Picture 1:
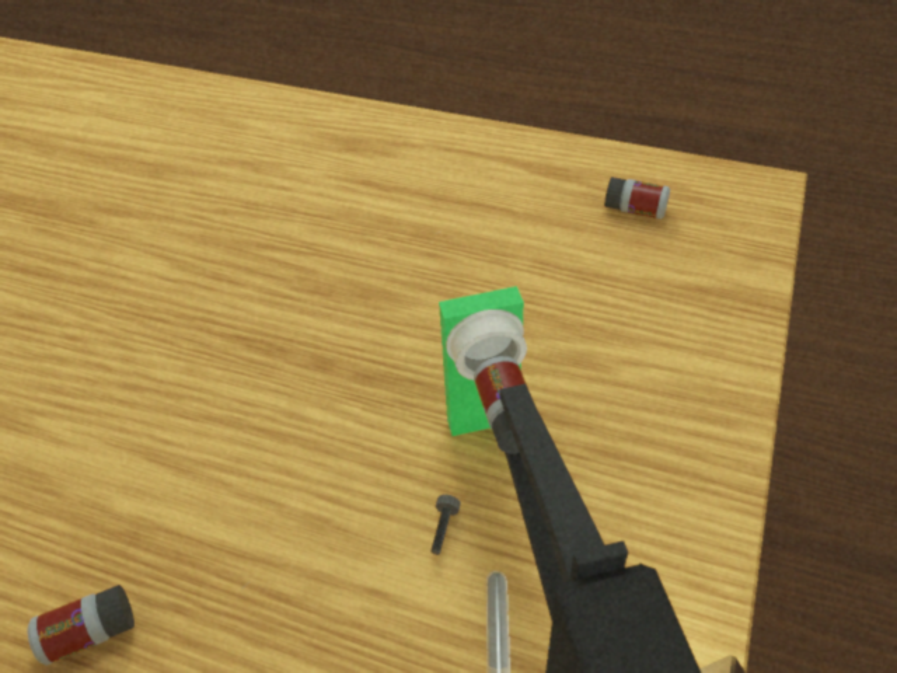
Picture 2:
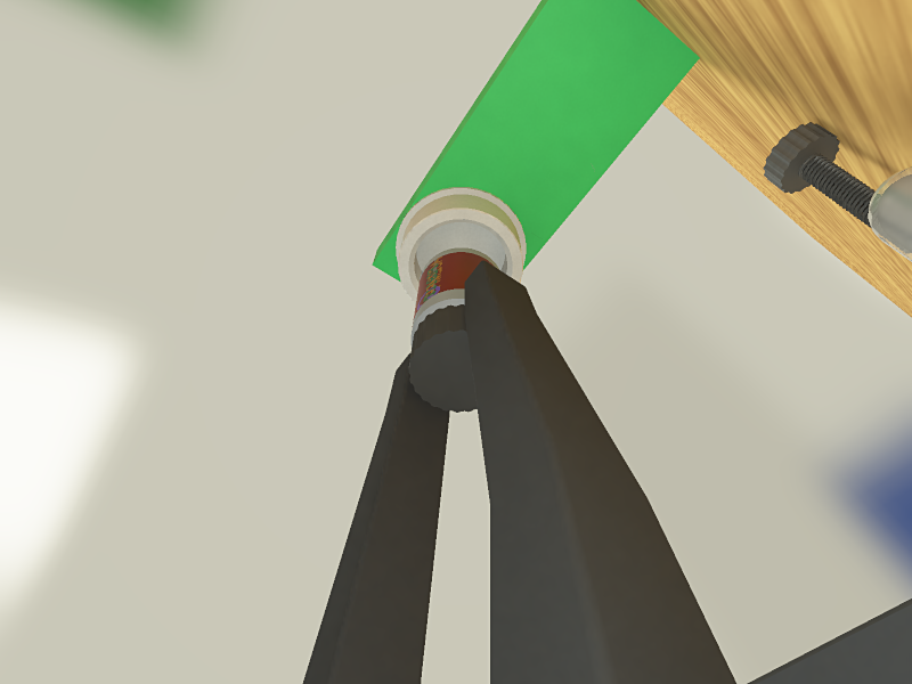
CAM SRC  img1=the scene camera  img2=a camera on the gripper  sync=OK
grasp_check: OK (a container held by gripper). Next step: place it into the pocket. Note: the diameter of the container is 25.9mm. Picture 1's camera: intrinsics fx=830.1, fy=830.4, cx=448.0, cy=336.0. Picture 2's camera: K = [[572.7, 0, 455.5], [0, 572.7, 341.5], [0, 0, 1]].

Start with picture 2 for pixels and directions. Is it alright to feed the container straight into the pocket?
Yes. It's lined up and straight, so guide it straight in.
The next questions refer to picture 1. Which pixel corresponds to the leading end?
x=495, y=370
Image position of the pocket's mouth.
x=491, y=356
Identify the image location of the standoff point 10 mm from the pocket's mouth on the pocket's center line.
x=496, y=370
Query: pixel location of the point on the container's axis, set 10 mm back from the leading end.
x=500, y=383
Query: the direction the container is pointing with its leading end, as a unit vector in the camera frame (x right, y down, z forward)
[-0.24, -0.72, 0.65]
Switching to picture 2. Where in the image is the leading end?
x=461, y=283
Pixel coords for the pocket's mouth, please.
x=460, y=268
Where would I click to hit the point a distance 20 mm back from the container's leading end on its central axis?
x=460, y=316
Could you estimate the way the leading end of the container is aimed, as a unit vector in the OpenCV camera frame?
[0.02, -0.54, 0.84]
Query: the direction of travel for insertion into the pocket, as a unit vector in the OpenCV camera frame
[0.02, -0.55, 0.84]
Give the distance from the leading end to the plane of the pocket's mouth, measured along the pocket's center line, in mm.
9.7 mm
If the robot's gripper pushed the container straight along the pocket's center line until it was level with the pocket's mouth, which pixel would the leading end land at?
x=461, y=269
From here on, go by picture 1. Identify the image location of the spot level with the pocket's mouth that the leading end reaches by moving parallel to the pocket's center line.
x=490, y=356
